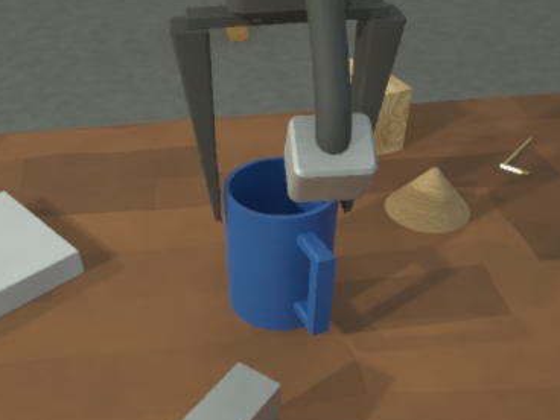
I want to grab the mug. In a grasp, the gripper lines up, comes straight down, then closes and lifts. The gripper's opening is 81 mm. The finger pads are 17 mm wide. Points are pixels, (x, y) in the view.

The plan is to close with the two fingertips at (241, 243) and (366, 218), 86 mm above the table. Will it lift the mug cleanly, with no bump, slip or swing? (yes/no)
no
